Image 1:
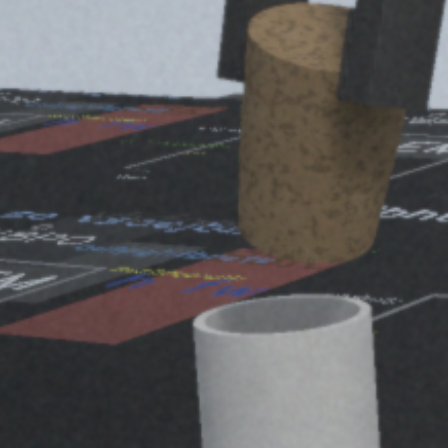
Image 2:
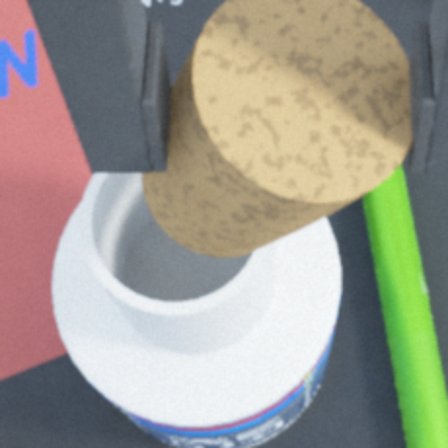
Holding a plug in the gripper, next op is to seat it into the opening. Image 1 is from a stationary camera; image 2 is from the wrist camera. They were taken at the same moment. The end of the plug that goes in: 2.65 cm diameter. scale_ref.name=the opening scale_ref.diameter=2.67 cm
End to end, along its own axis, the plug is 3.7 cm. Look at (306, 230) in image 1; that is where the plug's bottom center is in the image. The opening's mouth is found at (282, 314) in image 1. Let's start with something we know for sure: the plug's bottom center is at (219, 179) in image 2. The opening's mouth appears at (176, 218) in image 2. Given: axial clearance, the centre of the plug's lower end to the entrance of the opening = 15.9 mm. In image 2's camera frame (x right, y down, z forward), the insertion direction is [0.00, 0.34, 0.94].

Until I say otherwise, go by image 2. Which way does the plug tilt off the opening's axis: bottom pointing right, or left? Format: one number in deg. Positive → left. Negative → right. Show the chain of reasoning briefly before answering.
Bottom at (219, 179)
30 mm back along its center line: (289, 107)
If it were straight, that would be at (205, 104)
The difference has a component of 80.6 px right
At about 8.23 px/mm, that's 80.6 / 8.23 = 9.8 mm
Its tail end leans asin(9.8 / 30) = 19° that way, so its bottom points left
Final answer: 19
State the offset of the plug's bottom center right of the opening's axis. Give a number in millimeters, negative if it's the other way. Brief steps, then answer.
Bottom at (219, 179), opening at (176, 218)
Gap along the axis ≈ 15.9 mm
Pushed straight in, it lands at (225, 210)
Its miss has a component of 49.4 px right
Scale that way ≈ 6.41 px/mm
Offset = 49.4 / 6.41 = 7.7 mm
Final answer: 7.7
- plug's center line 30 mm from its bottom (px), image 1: (328, 74)
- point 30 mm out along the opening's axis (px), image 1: (271, 147)
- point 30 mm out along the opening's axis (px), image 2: (156, 157)
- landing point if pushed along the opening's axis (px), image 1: (312, 320)
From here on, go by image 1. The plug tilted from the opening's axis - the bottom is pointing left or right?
left
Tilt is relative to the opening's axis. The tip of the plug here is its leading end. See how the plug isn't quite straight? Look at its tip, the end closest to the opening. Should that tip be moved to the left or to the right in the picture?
Right
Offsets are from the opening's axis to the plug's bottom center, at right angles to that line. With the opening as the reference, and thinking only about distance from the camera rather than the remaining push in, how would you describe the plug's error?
Closer to the camera than the target
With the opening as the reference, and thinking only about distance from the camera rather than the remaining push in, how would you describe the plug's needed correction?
Further from the camera
